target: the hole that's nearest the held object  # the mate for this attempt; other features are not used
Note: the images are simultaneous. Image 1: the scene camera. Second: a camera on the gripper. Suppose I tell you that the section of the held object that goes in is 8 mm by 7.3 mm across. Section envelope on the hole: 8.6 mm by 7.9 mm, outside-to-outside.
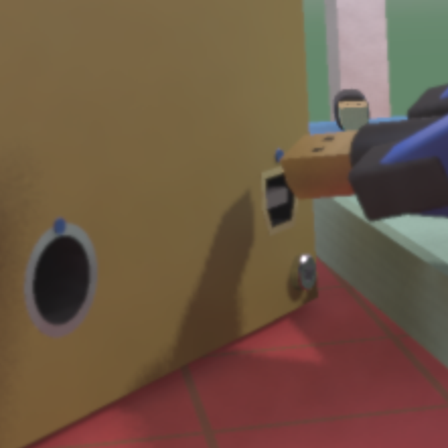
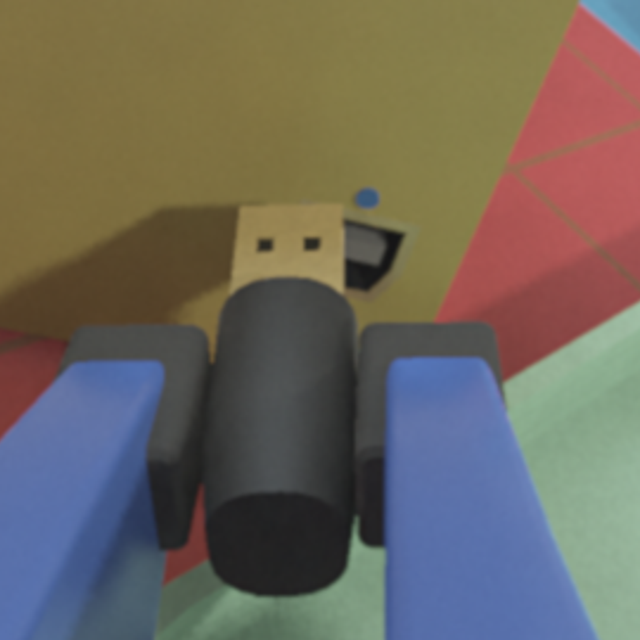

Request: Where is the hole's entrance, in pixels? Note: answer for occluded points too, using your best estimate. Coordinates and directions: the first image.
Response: (280, 198)
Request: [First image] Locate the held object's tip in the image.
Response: (297, 169)
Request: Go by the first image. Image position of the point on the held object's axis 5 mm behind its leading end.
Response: (326, 166)
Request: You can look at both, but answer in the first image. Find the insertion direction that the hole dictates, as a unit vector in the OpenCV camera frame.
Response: [-0.86, 0.01, 0.52]
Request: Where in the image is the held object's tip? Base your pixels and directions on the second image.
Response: (294, 241)
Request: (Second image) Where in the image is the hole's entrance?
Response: (347, 254)
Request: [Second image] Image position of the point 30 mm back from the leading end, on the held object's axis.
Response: (279, 514)
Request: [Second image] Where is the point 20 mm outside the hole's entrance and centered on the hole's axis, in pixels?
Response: (342, 424)
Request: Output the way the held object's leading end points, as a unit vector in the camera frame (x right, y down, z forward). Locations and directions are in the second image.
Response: [-0.03, -0.67, 0.74]
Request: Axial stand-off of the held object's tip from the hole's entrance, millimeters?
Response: 7 mm
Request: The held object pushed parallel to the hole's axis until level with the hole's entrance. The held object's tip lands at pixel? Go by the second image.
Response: (298, 187)
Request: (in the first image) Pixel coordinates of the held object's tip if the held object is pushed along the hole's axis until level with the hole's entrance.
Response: (258, 167)
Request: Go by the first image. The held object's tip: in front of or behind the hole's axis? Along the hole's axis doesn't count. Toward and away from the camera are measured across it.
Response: in front
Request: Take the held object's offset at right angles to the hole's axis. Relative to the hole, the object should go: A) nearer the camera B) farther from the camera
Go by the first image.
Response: B
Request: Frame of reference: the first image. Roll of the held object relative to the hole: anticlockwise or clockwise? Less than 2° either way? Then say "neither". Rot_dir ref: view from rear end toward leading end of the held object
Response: anticlockwise
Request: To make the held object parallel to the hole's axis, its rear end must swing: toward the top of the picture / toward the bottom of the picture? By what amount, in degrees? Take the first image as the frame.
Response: down, 6°
